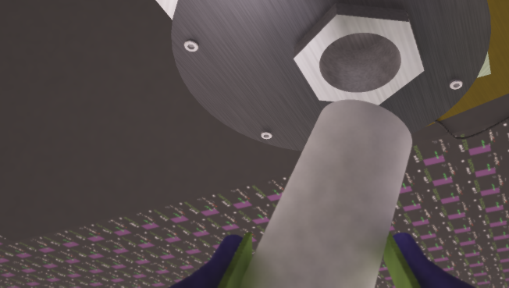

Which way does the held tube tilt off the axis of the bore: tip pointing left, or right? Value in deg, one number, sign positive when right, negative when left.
21

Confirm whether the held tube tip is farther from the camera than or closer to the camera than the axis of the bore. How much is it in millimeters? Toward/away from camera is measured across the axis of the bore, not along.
3.6 mm closer

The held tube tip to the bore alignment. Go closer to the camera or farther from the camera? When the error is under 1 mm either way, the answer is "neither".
farther
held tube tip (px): (364, 133)
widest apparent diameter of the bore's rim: 82 px
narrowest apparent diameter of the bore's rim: 59 px
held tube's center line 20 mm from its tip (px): (344, 185)
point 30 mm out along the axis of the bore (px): (367, 126)
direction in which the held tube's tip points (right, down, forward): [0.35, -0.70, 0.62]
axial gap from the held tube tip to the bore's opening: 35.4 mm
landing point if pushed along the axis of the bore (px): (355, 58)
